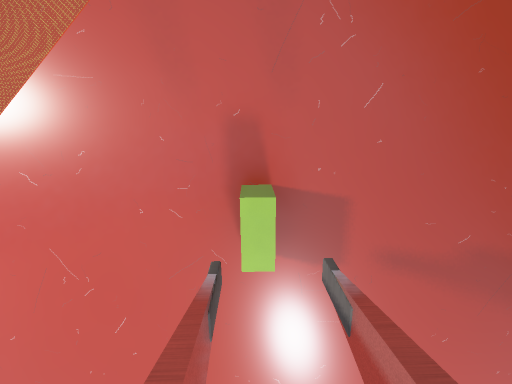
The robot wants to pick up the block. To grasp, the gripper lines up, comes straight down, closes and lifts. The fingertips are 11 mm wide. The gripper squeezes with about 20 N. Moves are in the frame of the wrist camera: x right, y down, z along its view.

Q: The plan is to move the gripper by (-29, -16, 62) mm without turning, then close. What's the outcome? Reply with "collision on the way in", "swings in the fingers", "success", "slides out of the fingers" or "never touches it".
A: collision on the way in
